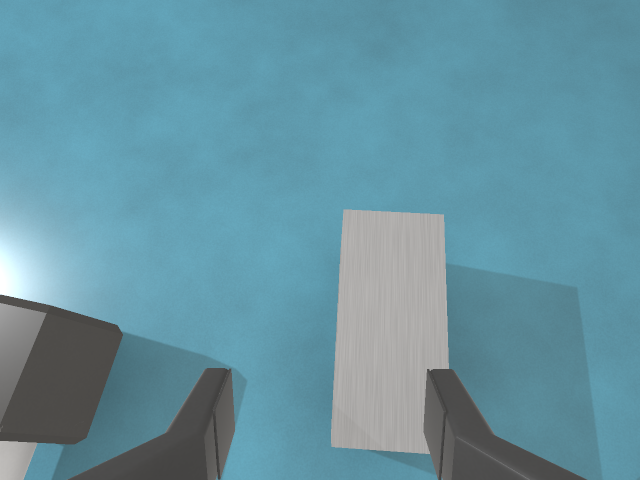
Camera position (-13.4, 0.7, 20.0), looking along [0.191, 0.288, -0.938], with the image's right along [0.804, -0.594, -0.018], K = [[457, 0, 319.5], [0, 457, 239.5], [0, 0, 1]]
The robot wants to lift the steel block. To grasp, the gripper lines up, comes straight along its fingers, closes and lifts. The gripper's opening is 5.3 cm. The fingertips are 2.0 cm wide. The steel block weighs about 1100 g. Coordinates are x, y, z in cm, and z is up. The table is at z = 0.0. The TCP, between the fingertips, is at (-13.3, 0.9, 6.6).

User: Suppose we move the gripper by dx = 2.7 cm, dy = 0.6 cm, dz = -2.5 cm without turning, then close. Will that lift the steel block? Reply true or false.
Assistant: true

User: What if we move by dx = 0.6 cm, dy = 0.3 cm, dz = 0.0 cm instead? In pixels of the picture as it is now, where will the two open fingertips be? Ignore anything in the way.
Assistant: (245, 376) and (433, 377)
